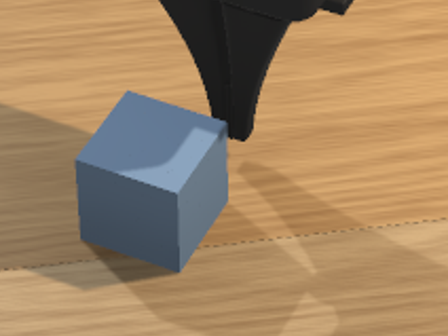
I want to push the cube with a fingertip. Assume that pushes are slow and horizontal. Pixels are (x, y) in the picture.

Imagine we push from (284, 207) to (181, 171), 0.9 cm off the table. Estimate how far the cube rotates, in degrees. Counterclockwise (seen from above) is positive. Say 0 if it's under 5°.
43
